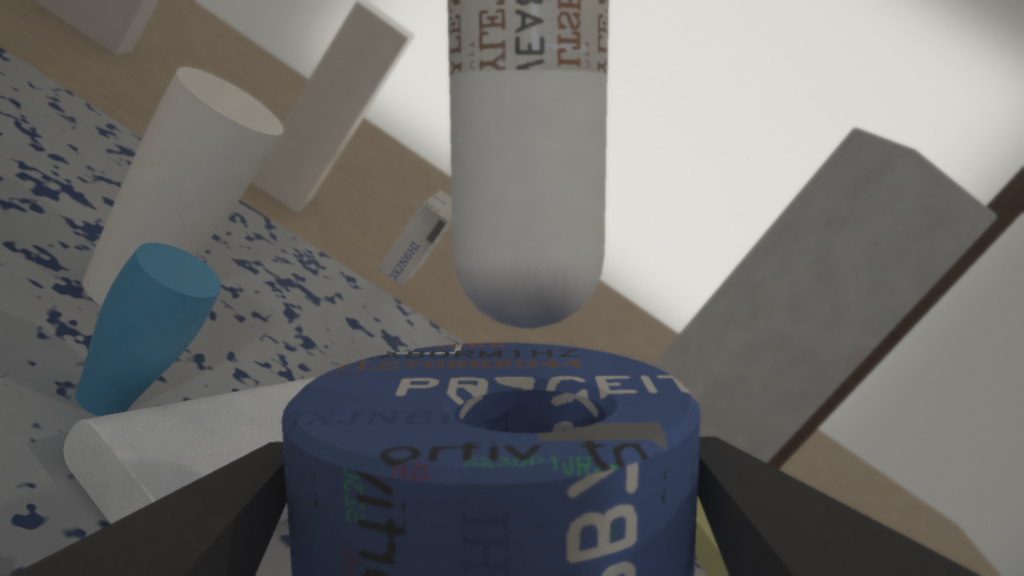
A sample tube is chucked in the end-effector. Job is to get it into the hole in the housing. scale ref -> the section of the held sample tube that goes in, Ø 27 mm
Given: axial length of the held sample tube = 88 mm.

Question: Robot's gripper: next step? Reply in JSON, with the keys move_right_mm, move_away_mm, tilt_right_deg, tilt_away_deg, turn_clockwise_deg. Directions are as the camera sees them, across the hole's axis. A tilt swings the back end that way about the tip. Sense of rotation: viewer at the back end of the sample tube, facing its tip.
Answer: {"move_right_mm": 0.1, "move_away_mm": -0.1, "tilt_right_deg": 0, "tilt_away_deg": 0, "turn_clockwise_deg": 0}
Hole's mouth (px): (529, 402)
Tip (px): (528, 325)
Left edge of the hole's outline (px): (453, 402)
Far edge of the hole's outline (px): (529, 380)
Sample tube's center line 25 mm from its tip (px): (528, 185)
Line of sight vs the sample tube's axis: 77°
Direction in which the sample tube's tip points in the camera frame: [0.01, 0.98, 0.19]
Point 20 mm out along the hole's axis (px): (529, 295)
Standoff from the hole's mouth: 14.5 mm
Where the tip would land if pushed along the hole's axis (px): (529, 402)
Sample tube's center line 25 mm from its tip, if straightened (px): (528, 185)
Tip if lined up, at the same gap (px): (529, 325)
